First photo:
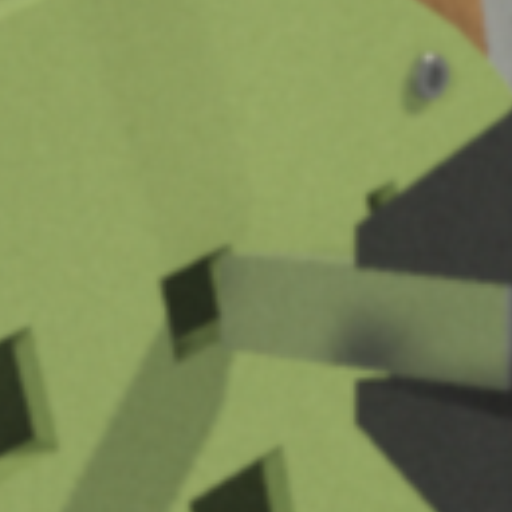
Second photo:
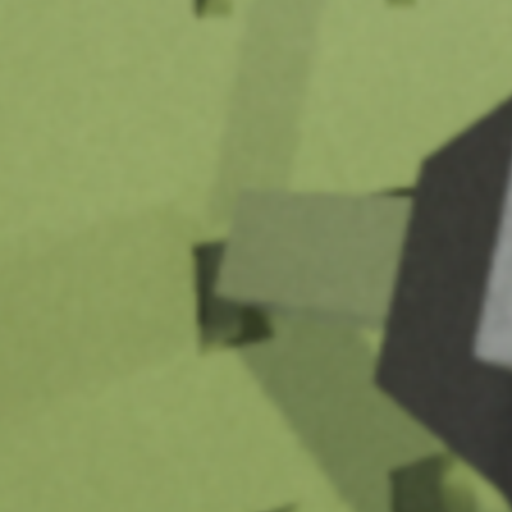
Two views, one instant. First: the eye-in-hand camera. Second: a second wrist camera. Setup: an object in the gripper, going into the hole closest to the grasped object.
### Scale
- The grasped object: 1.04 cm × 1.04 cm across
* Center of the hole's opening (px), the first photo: [203, 303]
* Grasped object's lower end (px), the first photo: [255, 299]
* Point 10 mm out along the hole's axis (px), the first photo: [262, 324]
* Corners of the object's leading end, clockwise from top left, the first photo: [218, 253], [291, 251], [290, 342], [218, 348]
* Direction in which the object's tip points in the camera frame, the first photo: [-0.59, 0.01, 0.80]
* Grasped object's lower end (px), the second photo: [266, 255]
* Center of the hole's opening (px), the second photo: [233, 292]
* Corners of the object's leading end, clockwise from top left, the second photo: [237, 188], [318, 216], [294, 320], [212, 294]
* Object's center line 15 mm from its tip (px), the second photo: [369, 264]
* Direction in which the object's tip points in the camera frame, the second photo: [-0.59, 0.01, 0.80]
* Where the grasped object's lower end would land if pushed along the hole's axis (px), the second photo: [231, 253]
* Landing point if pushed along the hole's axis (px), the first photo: [228, 290]
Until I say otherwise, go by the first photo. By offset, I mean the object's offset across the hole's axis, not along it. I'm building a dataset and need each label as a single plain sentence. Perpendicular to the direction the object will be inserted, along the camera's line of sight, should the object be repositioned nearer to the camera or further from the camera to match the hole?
It should be repositioned nearer to the camera.
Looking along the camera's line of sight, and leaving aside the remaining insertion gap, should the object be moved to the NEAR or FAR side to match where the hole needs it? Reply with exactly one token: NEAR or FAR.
NEAR
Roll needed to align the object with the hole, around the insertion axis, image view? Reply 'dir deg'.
ccw 21
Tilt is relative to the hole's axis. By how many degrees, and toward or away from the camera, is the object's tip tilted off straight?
7 degrees, away from the camera.
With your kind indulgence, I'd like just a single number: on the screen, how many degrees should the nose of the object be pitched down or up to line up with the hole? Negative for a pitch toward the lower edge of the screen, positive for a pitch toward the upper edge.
+8°
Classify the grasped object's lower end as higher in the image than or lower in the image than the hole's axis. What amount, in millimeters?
Higher, 2 mm
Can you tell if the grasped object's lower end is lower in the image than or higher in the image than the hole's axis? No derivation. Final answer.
Higher
